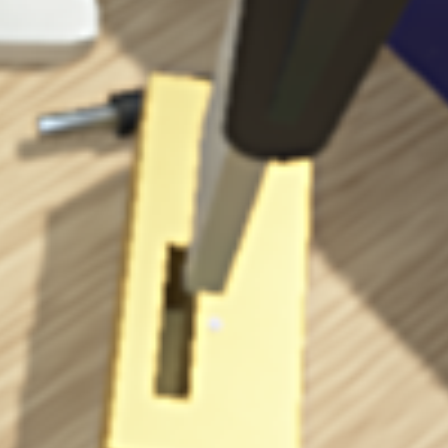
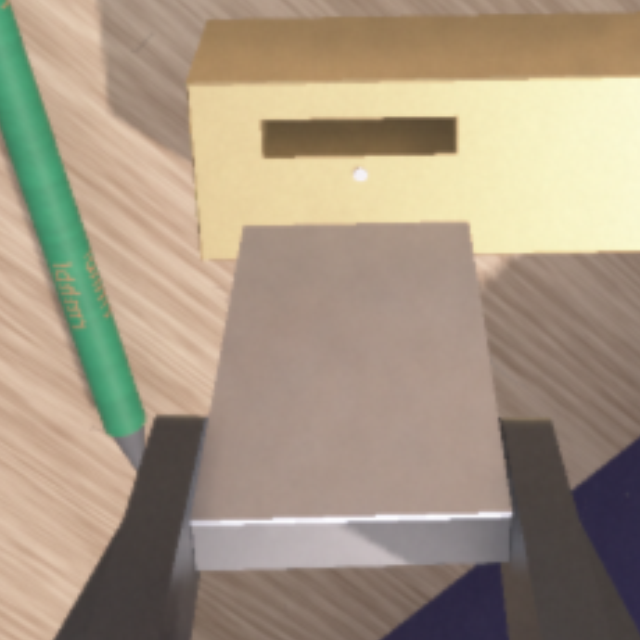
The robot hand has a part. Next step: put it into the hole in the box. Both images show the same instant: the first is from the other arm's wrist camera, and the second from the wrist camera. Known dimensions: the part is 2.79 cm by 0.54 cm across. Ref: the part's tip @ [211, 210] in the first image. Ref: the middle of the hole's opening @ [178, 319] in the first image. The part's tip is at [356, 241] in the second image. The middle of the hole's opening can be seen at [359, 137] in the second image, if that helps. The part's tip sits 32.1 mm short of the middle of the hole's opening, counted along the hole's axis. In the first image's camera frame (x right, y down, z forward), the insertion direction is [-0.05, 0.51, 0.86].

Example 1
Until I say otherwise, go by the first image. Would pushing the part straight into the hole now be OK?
Yes. It's lined up and straight, so slide it straight in.

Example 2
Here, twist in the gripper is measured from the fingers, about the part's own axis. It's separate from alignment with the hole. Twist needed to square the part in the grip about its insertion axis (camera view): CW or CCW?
CW

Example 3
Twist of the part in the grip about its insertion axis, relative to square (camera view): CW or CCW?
CCW
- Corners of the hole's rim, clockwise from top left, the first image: [166, 241], [203, 247], [190, 402], [151, 396]
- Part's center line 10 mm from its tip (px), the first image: [223, 169]
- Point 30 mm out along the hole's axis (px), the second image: [357, 234]
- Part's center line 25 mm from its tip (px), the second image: [355, 352]
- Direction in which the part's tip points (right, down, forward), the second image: [-0.03, -0.41, 0.91]
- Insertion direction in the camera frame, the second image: [-0.03, -0.41, 0.91]
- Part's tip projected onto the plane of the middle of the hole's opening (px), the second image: [358, 136]
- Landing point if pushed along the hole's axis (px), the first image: [177, 320]

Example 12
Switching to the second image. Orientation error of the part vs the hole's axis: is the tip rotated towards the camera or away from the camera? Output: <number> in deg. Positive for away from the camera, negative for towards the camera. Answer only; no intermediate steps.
0
